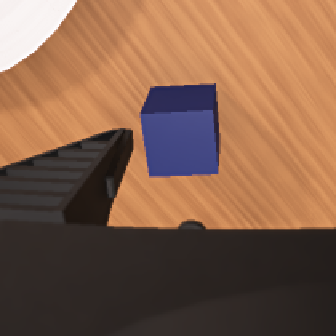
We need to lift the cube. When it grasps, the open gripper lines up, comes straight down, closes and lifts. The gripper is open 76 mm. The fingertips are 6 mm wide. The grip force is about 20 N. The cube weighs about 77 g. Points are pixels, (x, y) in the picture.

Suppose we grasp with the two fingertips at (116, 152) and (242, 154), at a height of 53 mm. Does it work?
No
